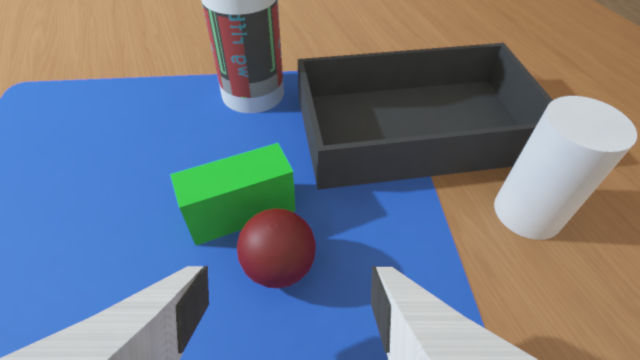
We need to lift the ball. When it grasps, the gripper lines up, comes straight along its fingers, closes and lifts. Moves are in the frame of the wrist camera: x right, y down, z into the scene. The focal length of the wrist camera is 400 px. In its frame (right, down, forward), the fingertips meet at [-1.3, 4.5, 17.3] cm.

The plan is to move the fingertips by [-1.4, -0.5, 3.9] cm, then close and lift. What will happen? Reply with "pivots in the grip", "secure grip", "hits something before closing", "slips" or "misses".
secure grip
